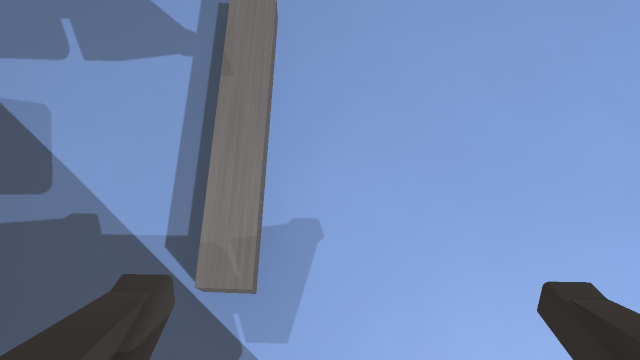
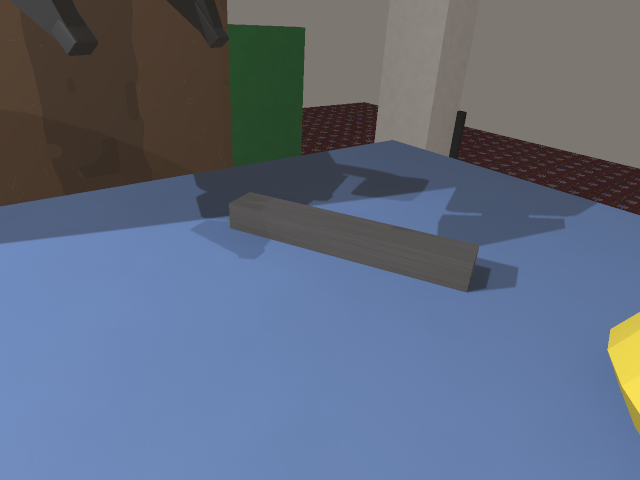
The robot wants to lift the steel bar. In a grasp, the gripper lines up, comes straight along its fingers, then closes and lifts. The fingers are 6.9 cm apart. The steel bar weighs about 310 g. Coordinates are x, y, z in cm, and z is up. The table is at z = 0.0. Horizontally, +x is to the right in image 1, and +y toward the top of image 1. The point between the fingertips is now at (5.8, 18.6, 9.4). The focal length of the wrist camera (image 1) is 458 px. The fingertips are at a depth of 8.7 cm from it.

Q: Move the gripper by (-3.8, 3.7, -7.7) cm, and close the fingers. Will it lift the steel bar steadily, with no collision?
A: No.

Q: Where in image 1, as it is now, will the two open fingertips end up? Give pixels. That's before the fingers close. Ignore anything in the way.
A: (137, 209) and (323, 213)
